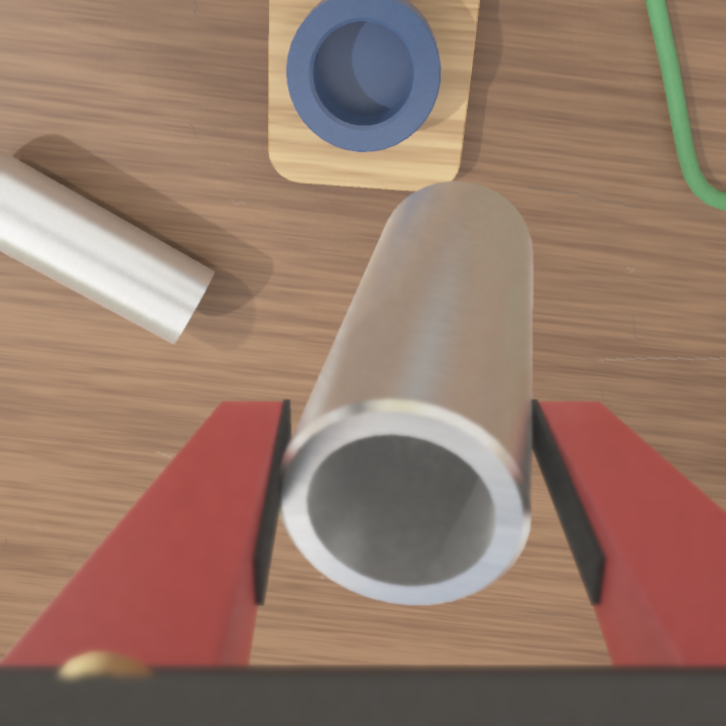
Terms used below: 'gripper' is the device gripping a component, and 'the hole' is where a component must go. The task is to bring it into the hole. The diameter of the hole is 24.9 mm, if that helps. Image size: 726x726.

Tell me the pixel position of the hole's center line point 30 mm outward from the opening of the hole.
(357, 103)
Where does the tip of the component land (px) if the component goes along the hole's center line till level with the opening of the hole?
(437, 121)
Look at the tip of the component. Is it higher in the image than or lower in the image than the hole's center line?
lower
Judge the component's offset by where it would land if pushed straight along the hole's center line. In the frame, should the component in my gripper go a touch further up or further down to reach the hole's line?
up
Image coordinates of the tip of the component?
(455, 255)
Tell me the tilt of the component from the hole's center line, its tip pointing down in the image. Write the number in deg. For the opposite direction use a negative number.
+0.4
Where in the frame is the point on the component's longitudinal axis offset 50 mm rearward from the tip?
(419, 421)
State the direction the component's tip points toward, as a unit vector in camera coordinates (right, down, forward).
[0.17, -0.48, 0.86]
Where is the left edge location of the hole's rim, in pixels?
(312, 75)
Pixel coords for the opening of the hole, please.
(363, 75)
